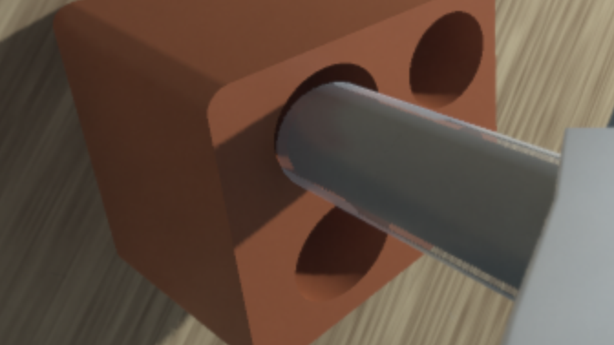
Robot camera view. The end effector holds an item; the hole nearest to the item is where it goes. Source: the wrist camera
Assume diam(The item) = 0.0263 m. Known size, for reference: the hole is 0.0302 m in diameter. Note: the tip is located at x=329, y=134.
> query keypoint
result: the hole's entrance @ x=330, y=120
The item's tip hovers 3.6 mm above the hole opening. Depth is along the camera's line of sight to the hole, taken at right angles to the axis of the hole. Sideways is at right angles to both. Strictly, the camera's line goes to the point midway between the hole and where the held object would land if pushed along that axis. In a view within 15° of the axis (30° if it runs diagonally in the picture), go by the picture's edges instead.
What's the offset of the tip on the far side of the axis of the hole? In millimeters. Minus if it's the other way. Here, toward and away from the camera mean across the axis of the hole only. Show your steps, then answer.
Tip at x=329, y=134, hole at x=330, y=120
Gap along the axis ≈ 3.6 mm
Pushed straight in, it lands at x=319, y=129
Its miss has a component of 4.1 px closer to the camera
Scale that way ≈ 2.96 px/mm
Offset = 4.1 / 2.96 = 1.4 mm
=> -1.4
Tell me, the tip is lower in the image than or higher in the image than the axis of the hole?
lower
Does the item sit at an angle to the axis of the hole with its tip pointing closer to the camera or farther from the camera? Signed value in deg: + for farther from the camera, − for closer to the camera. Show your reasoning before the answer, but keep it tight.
Tip at x=329, y=134
50 mm back along its center line: x=459, y=191
If it were straight, that would be at x=483, y=215
The difference has a component of 27.5 px closer to the camera
At about 2.62 px/mm, that's 27.5 / 2.62 = 10.5 mm
Its rear end leans asin(10.5 / 50) = 12° that way, so its tip points farther from the camera
=> 12
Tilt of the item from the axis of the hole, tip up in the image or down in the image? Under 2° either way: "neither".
down
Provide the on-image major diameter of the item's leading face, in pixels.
104 px
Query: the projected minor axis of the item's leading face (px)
83 px
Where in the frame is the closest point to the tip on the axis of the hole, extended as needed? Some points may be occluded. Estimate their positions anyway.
x=339, y=125
